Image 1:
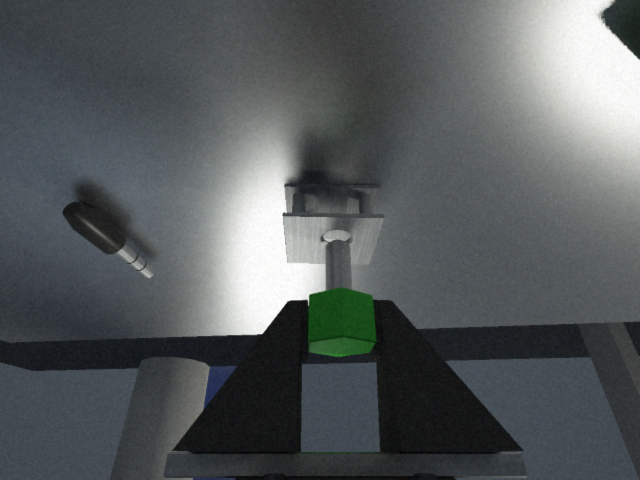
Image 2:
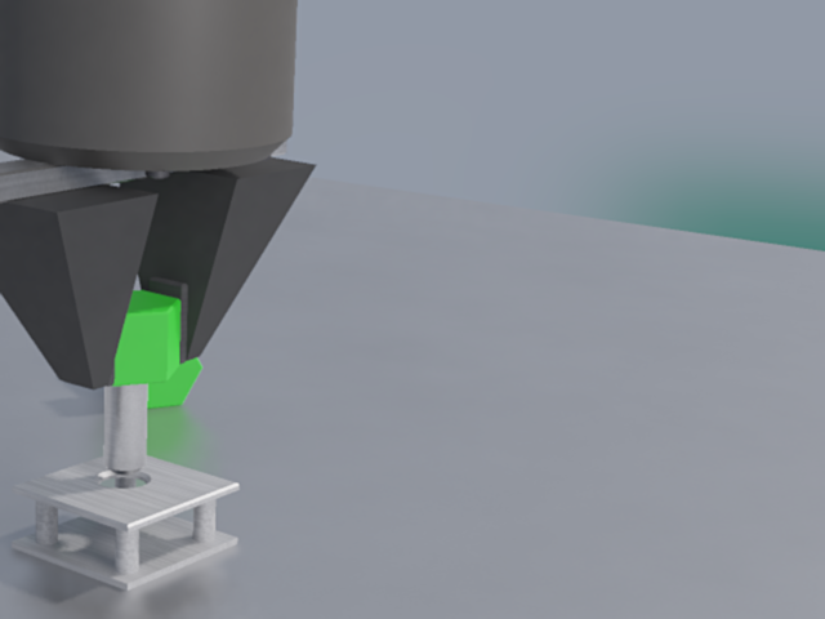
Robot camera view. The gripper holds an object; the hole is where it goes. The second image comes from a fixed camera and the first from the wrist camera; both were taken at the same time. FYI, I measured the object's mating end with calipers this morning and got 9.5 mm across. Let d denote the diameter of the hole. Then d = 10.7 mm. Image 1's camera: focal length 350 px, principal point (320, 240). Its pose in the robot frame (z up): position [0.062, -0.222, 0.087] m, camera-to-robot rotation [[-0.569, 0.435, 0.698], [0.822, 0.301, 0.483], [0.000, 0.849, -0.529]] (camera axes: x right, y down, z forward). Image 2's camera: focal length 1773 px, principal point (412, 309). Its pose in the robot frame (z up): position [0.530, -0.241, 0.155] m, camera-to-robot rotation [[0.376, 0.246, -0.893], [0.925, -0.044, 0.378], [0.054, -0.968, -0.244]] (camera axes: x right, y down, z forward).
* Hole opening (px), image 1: (336, 239)
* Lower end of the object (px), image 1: (337, 243)
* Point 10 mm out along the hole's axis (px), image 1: (337, 261)
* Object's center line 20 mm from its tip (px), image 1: (339, 291)
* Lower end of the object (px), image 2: (124, 470)
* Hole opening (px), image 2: (123, 478)
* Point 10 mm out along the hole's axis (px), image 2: (123, 437)
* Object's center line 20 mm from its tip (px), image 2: (126, 386)
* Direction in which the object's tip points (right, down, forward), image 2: [-0.05, 0.97, 0.24]
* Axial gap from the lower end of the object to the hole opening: 2.0 mm
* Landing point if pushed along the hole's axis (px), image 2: (124, 478)
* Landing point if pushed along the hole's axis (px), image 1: (337, 239)
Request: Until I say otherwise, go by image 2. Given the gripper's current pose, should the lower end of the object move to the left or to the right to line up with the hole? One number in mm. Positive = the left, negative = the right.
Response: +0.4
